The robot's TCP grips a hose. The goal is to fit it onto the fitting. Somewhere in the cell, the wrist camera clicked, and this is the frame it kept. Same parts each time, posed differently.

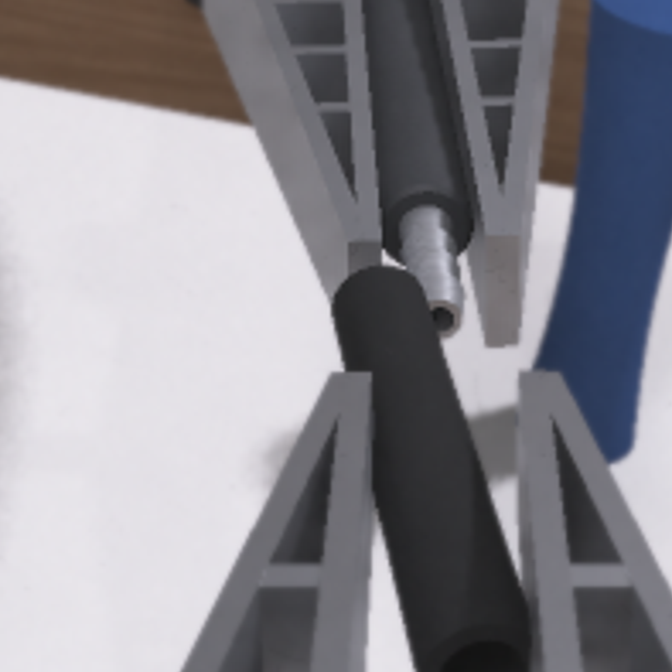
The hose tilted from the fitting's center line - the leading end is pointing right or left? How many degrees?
Left, 6°
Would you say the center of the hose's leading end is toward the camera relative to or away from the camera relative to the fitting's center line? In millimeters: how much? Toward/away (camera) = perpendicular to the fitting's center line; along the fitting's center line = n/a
Toward, 3.0 mm
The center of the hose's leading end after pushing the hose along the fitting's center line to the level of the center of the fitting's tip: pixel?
(377, 300)

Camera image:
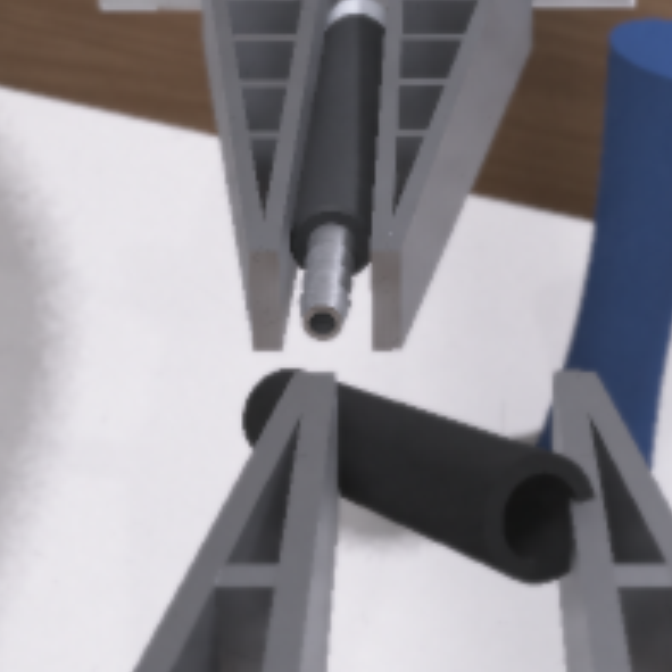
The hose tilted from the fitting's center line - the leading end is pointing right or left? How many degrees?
Left, 23°
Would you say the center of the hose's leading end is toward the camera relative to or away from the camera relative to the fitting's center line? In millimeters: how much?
Toward, 4.7 mm
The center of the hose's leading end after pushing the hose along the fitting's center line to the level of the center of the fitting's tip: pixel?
(306, 283)

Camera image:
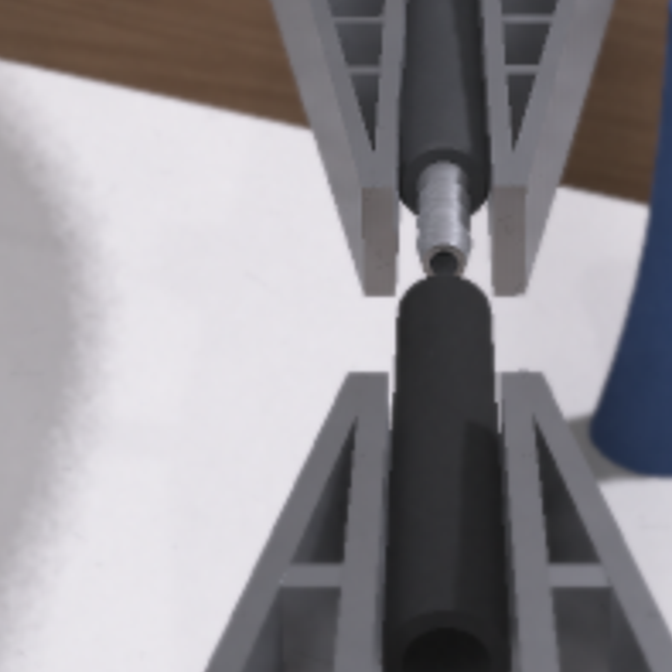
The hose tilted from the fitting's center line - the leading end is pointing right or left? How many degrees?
0°
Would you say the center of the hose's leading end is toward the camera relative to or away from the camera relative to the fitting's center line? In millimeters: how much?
0.0 mm
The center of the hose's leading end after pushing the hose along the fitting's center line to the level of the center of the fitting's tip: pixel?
(444, 263)

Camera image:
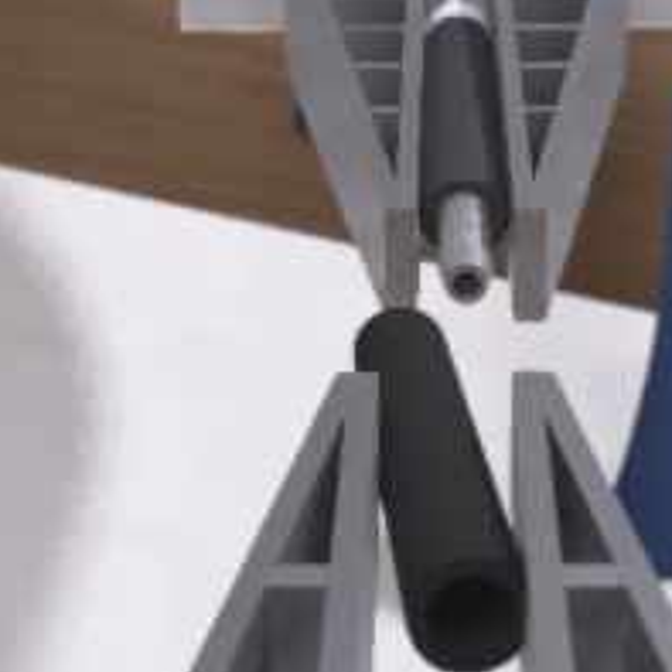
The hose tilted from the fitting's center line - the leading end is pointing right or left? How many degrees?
Left, 7°
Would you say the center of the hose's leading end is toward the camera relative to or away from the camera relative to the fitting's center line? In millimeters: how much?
Away, 1.6 mm
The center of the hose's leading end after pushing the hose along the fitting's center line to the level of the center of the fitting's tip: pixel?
(402, 298)
